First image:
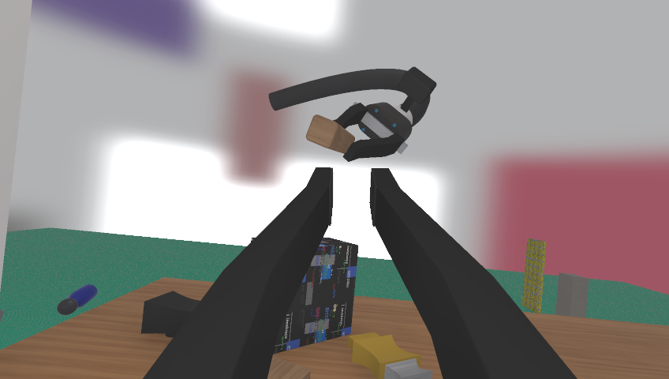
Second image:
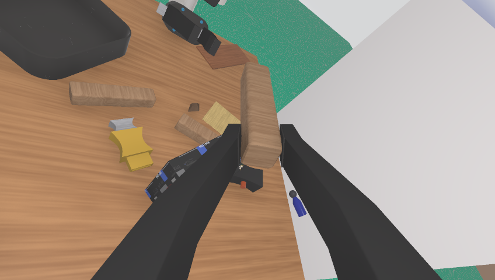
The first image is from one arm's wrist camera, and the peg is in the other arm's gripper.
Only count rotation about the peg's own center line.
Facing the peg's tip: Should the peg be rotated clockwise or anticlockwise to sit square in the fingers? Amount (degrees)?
clockwise, 18 degrees
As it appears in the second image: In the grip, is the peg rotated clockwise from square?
yes
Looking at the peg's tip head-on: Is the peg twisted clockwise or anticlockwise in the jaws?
anticlockwise
